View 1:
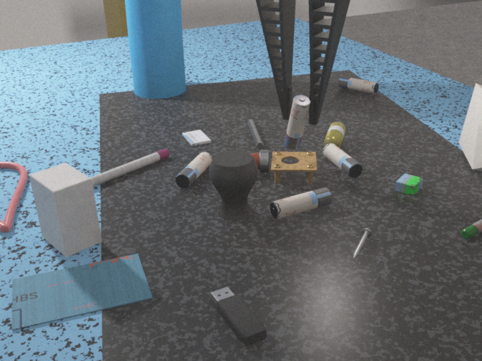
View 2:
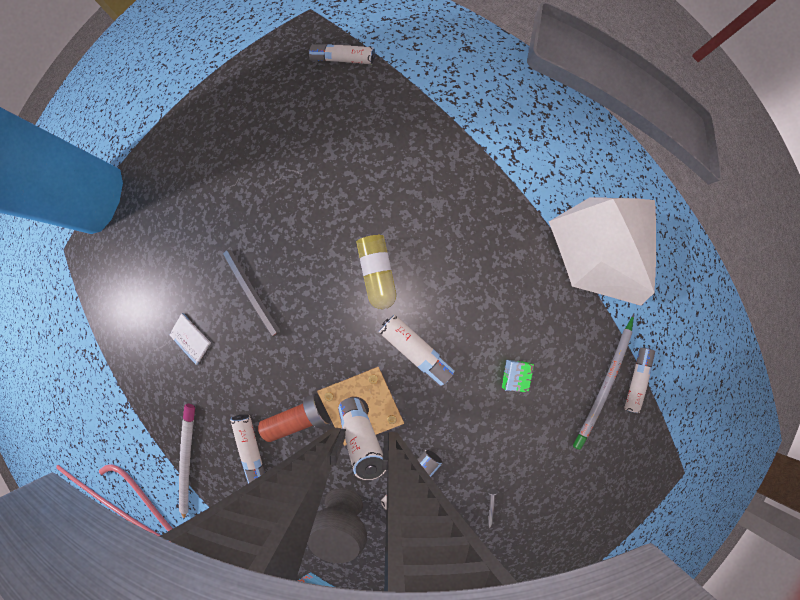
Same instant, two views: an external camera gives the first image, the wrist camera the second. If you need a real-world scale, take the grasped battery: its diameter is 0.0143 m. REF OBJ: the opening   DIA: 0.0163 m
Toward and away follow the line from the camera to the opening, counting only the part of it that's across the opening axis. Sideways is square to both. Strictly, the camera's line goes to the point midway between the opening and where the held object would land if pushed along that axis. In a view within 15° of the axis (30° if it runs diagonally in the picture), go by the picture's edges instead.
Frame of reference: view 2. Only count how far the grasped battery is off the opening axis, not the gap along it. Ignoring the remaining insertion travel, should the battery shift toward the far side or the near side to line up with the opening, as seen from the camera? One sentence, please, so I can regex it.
It should shift toward the far side.
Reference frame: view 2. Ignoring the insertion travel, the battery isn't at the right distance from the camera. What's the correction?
Move it farther from the camera.
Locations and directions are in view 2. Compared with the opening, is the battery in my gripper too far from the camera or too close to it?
It's too close to the camera.
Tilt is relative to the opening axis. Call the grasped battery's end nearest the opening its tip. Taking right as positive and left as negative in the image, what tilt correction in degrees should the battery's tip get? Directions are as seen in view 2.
19°
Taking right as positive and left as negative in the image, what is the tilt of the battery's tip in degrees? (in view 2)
-19°
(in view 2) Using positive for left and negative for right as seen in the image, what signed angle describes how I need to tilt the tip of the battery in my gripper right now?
-19°
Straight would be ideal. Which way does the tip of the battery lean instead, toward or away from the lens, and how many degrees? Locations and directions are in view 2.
Toward the lens, 7°
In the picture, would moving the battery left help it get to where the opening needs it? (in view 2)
No
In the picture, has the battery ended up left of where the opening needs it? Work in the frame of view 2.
Yes
